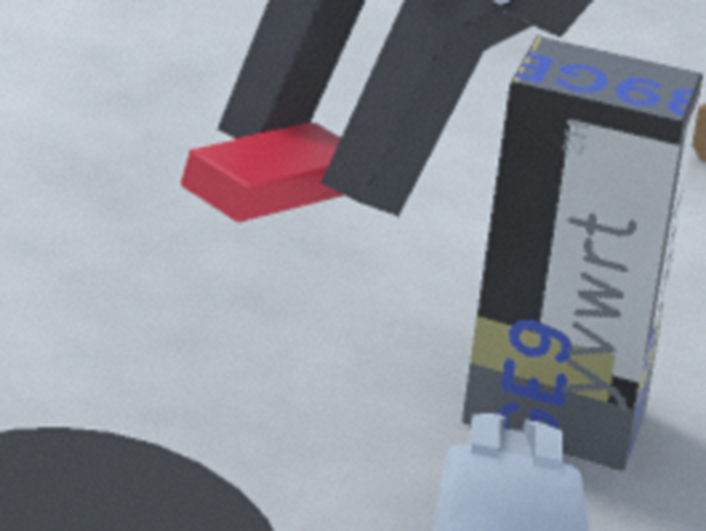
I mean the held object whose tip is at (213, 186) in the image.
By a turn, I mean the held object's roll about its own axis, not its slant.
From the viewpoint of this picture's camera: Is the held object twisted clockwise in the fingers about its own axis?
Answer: yes

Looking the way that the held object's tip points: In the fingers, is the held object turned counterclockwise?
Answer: yes
